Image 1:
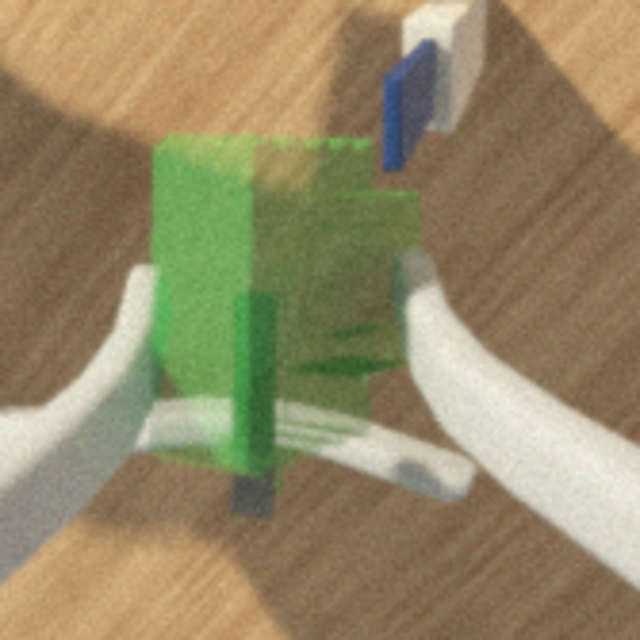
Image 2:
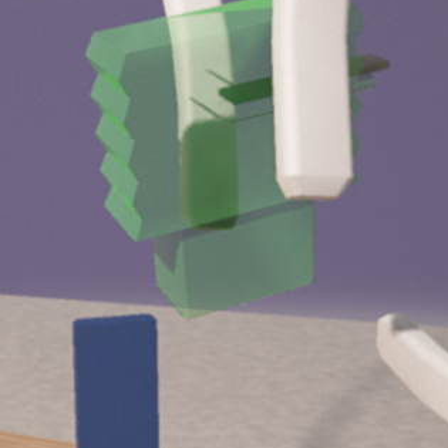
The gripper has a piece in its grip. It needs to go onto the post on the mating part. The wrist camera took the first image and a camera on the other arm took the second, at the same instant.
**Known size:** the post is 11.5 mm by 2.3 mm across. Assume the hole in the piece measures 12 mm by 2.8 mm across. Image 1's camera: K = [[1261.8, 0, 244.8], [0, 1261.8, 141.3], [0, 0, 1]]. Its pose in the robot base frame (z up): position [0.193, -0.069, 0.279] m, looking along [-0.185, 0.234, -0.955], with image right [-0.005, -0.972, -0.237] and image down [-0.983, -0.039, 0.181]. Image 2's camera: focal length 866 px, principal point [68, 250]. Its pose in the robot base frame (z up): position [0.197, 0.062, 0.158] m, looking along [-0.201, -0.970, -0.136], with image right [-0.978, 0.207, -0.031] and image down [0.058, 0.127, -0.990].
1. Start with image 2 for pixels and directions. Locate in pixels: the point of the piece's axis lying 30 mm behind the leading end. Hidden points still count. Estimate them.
[224, 79]

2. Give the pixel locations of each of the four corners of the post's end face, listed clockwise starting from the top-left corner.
[76, 318], [149, 313], [152, 314], [78, 320]

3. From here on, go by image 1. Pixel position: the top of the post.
[392, 125]

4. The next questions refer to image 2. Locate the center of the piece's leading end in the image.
[234, 284]

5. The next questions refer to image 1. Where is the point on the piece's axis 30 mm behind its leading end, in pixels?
[243, 297]

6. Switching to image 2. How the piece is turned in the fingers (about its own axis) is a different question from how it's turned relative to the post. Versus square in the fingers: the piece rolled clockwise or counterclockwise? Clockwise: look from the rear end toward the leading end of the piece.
clockwise

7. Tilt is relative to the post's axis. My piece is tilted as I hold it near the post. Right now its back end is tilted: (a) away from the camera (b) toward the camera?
b

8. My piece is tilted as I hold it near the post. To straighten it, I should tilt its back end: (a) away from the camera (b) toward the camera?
a

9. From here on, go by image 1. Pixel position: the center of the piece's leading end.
[380, 274]

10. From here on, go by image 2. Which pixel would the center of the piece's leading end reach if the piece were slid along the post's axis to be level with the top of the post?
[234, 308]

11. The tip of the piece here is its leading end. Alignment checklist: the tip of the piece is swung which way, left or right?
right

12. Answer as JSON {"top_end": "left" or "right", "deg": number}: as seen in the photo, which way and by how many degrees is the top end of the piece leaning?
{"top_end": "left", "deg": 3}

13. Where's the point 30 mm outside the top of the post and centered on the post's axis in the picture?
[109, 95]

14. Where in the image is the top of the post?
[114, 316]

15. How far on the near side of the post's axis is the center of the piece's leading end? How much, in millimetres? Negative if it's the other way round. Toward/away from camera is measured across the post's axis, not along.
-5

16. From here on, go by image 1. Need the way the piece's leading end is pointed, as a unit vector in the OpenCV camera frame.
[0.54, 0.02, 0.84]

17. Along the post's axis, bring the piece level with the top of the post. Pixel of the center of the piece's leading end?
[384, 266]

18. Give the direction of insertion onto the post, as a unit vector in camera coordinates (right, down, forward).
[0.24, -0.18, 0.95]

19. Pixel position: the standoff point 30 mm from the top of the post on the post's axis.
[352, 178]
